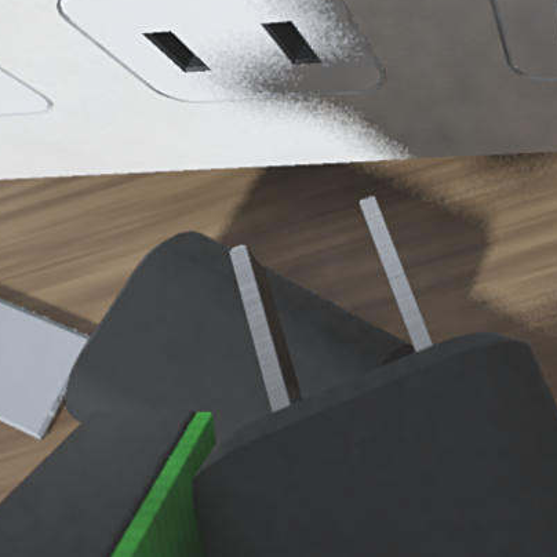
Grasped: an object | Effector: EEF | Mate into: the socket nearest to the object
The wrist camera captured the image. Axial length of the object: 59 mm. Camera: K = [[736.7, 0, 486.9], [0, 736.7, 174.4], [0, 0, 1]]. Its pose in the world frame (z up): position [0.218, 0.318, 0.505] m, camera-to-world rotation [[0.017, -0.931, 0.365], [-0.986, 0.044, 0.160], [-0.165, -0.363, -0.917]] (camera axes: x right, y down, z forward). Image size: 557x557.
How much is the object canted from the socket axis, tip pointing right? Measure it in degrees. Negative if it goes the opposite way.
-20
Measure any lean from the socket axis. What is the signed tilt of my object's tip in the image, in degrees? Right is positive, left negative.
-20°
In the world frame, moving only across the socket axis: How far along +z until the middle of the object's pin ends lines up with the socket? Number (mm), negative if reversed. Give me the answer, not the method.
4.9
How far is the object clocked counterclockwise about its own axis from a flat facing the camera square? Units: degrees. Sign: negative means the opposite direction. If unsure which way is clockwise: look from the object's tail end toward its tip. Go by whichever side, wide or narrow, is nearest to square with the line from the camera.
6
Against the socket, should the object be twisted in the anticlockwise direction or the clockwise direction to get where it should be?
anticlockwise
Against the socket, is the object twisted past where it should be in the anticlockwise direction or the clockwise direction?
clockwise
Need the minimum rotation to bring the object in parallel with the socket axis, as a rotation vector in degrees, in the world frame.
[0, -4, -25]
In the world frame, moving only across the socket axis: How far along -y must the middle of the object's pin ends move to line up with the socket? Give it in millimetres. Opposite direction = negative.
-8.4
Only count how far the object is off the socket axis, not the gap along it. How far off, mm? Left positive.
-9.7 mm
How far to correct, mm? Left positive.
9.7 mm
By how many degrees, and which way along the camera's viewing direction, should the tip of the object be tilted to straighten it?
16° toward the camera
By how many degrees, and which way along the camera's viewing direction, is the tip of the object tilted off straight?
16° away from the camera
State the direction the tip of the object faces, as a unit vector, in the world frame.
[0.90, 0.42, -0.07]
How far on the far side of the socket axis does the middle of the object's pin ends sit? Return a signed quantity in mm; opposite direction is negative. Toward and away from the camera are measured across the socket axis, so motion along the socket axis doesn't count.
0.4
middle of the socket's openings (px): [234, 48]
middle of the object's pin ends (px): [310, 234]
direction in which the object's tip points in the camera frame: [-0.39, -0.80, 0.46]
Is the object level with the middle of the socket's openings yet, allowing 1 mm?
no
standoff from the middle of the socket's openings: 18.8 mm
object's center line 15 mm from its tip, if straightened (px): [292, 392]
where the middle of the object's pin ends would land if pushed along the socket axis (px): [328, 66]
